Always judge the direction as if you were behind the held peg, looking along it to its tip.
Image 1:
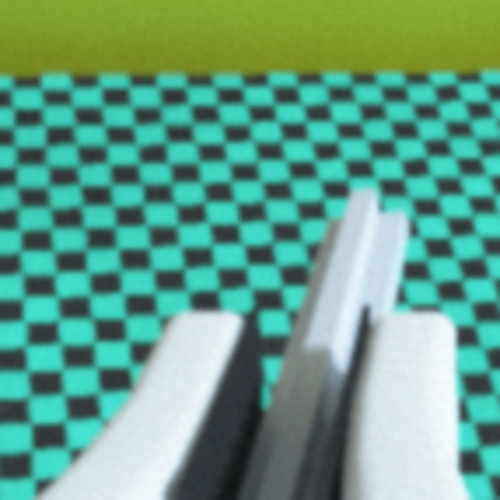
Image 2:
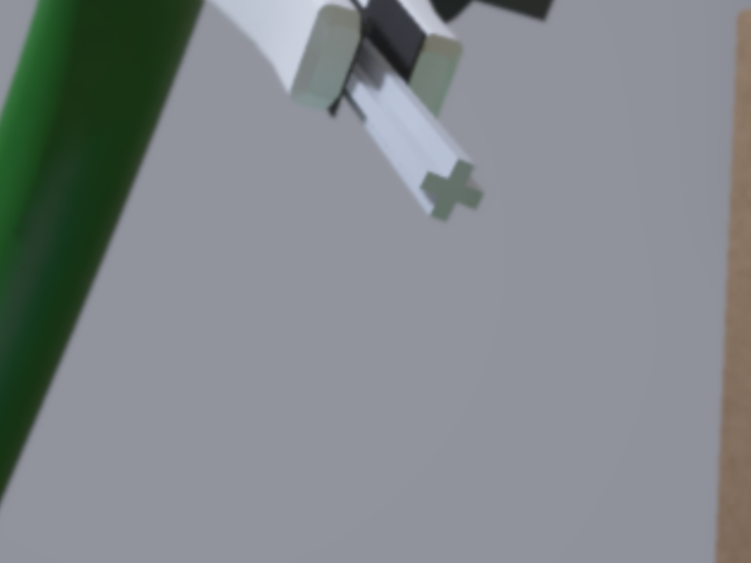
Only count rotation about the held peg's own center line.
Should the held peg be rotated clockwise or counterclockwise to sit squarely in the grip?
clockwise
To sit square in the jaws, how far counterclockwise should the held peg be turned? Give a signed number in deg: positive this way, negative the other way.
-5.9
